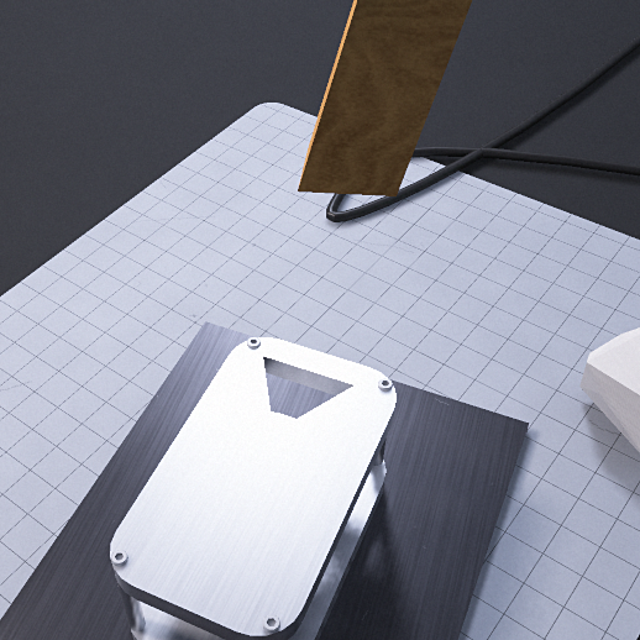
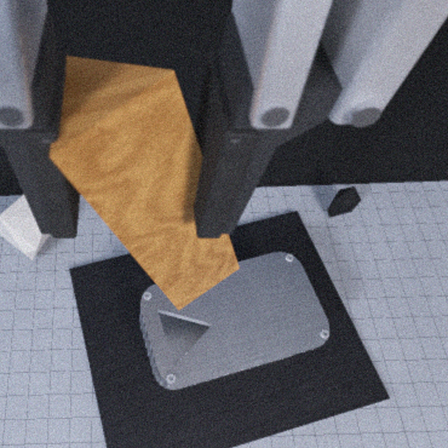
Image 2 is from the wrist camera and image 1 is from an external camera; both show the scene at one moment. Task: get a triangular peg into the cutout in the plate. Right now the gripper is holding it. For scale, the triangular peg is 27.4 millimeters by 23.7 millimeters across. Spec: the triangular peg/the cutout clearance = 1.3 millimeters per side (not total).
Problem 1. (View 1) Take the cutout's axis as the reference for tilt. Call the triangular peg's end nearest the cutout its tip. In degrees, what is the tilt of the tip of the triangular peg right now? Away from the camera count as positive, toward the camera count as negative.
-13°

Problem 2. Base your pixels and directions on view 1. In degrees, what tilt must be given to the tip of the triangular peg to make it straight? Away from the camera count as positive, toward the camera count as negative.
+13°

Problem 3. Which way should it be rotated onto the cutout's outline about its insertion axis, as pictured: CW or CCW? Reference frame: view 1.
CCW

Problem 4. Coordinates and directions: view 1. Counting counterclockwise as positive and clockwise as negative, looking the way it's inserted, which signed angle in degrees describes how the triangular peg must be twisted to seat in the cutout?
15°

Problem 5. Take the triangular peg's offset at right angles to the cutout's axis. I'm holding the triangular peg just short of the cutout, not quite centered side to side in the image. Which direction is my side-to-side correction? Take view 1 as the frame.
Leftward.

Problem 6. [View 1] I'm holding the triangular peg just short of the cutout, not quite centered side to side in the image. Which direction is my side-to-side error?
Rightward.

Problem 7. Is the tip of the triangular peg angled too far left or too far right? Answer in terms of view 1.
Too far left

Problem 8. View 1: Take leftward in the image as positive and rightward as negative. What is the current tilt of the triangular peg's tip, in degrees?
15°

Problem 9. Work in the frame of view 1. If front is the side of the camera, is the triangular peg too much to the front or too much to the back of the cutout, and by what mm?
Too much to the front, 3.3 mm.
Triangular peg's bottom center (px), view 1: [333, 178]
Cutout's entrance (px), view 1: [296, 390]
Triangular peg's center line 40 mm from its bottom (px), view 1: [389, 12]
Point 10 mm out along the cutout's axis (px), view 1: [297, 369]
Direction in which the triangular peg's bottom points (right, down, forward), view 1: [-0.22, 0.78, 0.58]
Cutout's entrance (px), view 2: [181, 332]
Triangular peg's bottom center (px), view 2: [197, 273]
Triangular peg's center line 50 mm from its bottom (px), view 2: [161, 209]
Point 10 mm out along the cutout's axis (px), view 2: [183, 329]
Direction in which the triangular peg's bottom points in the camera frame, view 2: [0.34, 0.49, 0.80]
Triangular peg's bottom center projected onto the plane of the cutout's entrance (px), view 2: [176, 316]
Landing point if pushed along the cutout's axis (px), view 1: [323, 399]

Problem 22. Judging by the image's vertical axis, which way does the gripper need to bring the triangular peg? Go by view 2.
Down

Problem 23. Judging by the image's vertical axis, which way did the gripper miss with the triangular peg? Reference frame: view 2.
Up

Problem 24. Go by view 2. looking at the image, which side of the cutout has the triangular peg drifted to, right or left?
left

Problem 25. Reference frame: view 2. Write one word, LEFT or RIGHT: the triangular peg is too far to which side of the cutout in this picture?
LEFT
